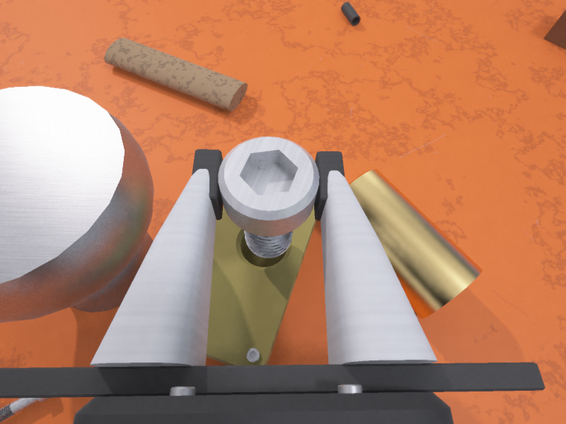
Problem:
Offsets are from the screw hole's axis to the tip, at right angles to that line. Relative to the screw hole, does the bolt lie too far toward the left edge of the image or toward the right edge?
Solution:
It lies too far toward the right edge.
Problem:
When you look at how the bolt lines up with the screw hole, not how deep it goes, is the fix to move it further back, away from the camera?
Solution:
Yes
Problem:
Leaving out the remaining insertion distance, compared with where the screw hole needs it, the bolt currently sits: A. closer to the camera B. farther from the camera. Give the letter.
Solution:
A
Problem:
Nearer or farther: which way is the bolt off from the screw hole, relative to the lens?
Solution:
Nearer
